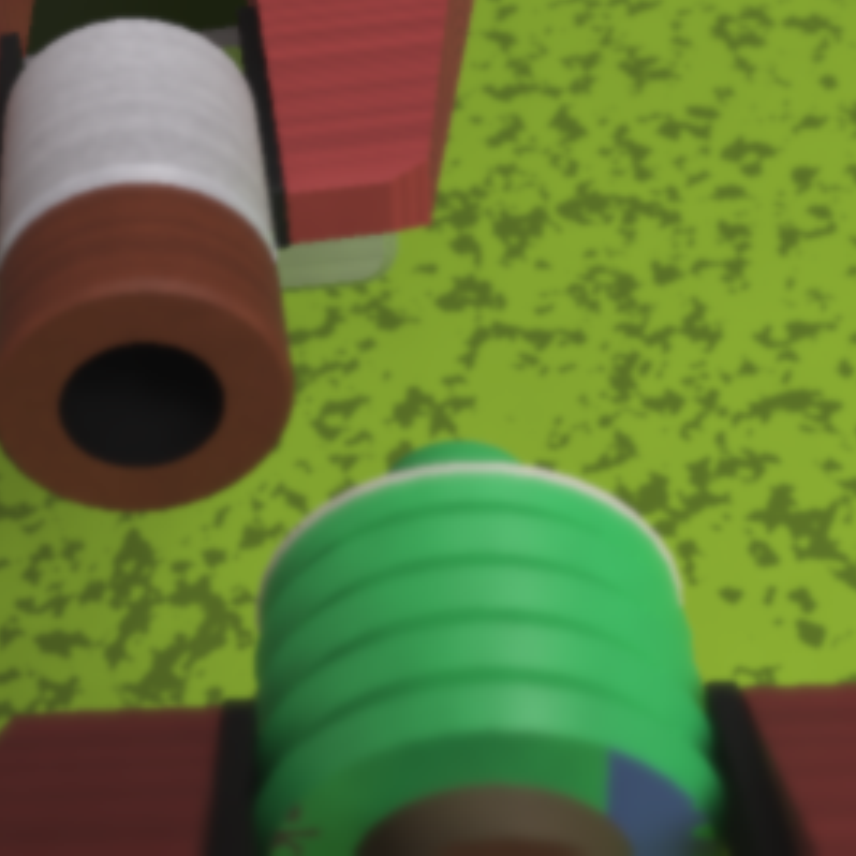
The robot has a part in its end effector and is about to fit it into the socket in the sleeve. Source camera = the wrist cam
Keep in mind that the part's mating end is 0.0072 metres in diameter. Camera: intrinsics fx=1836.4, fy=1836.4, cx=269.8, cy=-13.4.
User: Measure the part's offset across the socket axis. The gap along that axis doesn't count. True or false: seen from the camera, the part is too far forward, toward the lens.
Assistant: False
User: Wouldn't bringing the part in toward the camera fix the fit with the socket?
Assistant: Yes
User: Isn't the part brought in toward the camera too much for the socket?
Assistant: No
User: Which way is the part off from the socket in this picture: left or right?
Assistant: right
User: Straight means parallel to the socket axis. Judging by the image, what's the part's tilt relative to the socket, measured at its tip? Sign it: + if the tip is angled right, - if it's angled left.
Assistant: 6°
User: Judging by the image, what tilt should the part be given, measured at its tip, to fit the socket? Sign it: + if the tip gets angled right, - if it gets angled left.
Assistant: -6°
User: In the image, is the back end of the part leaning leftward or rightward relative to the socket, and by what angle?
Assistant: Leftward, 6°
